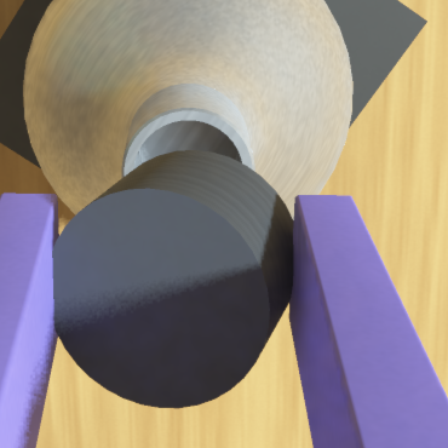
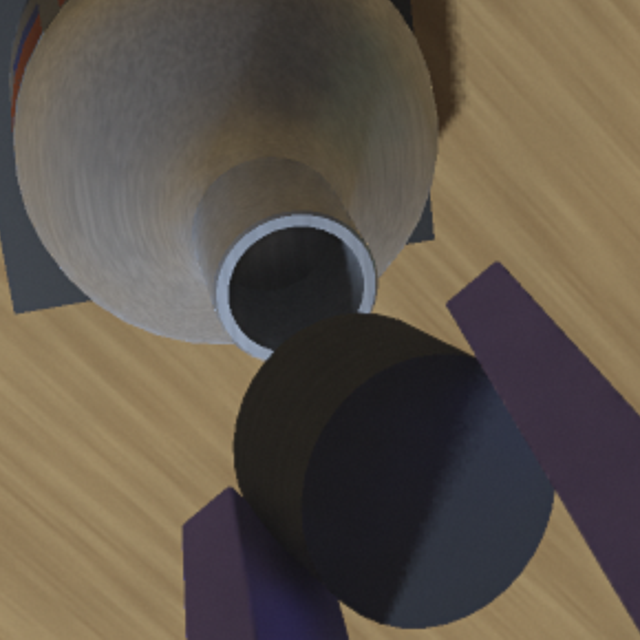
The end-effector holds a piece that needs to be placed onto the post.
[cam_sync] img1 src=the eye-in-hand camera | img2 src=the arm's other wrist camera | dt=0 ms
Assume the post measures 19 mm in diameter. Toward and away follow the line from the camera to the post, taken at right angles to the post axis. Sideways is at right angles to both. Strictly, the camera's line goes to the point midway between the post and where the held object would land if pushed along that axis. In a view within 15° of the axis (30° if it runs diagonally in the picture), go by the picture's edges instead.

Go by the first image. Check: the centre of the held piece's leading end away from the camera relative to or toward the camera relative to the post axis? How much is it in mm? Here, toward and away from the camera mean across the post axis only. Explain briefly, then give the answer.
The first image: leading end at (198, 250), post at (188, 174)
The second image: leading end at (350, 436), post at (296, 290)
Let g be the gap along the axis, d the offset away from the first image's camera, and s the offset to the right in the first image
s ≈ 1.1 mm
In the first image it looks 8.7 mm out along the axis: 0.26 g + 0.97 d - 0.01 s = 8.7
In the second image it looks 14.5 mm out along the axis: 0.44 g - 0.85 d + 0.3 s = 14.5
Solving: g = 32.6 mm, d = 0.2 mm
Answer: away, 0.2 mm
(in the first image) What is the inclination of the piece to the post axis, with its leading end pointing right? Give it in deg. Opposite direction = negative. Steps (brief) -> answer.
Leading end at (198, 250)
10 mm back along its center line: (173, 280)
If it were straight, that would be at (199, 281)
The difference has a component of 26.3 px left
At about 9.42 px/mm, that's 26.3 / 9.42 = 2.8 mm
Its rear end leans asin(2.8 / 10) = 16° that way, so its leading end points right
Answer: 16
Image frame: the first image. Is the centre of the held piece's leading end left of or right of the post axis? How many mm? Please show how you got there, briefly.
Leading end at (198, 250), post at (188, 174)
Gap along the axis ≈ 32.8 mm
Pushed straight on, it lands at (196, 176)
Its miss has a component of 7.6 px right
Scale that way ≈ 7.08 px/mm
Offset = 7.6 / 7.08 = 1.1 mm
Answer: right, 1.1 mm
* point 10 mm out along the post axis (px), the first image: (188, 193)
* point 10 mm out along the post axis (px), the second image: (313, 328)
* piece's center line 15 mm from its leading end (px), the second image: (423, 486)
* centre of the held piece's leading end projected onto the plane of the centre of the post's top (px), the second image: (287, 295)
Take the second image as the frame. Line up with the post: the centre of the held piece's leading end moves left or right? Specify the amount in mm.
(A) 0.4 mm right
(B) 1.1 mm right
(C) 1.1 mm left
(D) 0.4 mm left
B
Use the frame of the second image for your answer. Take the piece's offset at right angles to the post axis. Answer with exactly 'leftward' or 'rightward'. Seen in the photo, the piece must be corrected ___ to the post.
rightward
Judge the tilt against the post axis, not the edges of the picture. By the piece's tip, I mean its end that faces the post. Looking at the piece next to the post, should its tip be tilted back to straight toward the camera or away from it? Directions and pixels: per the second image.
Its tip should be tilted back toward the camera.
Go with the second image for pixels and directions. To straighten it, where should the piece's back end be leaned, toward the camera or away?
It should be leaned away from the camera.
